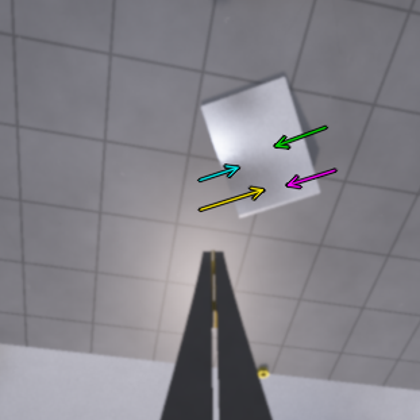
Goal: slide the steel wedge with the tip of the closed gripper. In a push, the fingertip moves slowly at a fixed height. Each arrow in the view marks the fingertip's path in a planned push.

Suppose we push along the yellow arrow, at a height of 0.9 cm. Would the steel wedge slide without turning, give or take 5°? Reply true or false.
false
